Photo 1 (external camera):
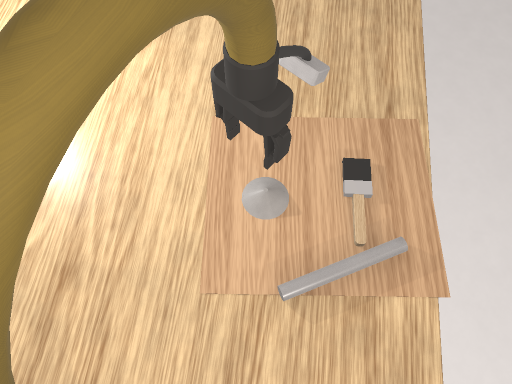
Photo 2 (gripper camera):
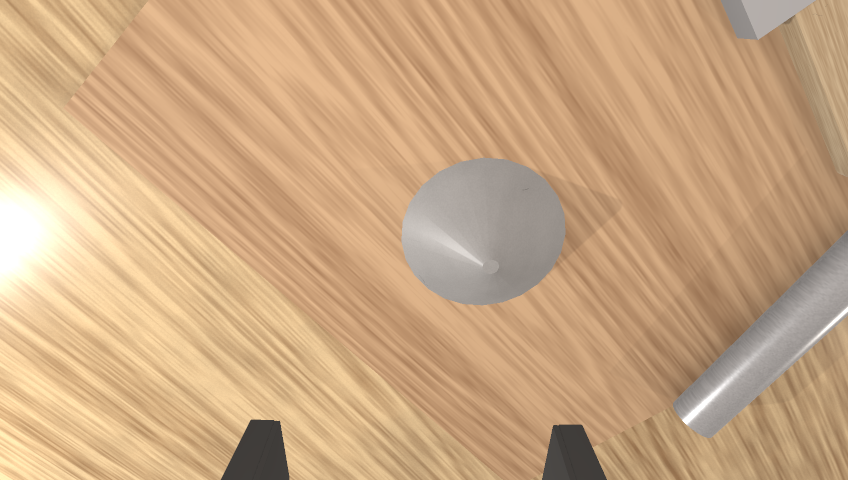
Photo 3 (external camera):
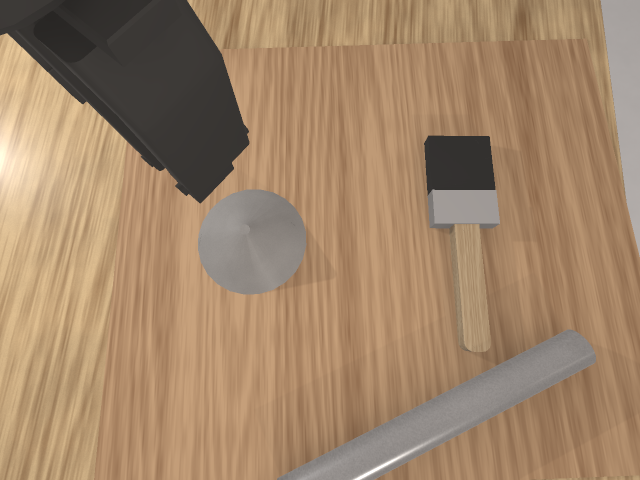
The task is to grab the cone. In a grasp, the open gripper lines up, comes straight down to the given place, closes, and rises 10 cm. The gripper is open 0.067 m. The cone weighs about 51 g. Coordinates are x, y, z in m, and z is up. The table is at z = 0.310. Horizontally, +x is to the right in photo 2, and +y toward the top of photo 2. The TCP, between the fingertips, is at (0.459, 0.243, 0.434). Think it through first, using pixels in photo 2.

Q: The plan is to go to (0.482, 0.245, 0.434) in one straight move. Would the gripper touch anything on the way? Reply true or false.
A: Path of the gripper's tip: (416, 452) to (508, 446)
Height above the table: 0.124 m to 0.124 m
Nothing is in the way.
Answer: false
